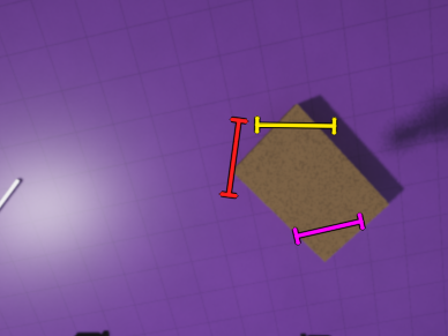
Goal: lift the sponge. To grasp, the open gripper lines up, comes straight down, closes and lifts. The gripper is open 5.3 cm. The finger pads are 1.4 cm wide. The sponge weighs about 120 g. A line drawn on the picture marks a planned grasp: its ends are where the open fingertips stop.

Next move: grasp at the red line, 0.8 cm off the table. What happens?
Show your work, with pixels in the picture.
Open fingertips: [228, 194] and [239, 120]
Way in: clear.
The fingers overlap it by 1.8 cm from their tips.
They meet a corner or a slope.
That's too steep for friction to hold.
Answer: It slips out as the fingers close.
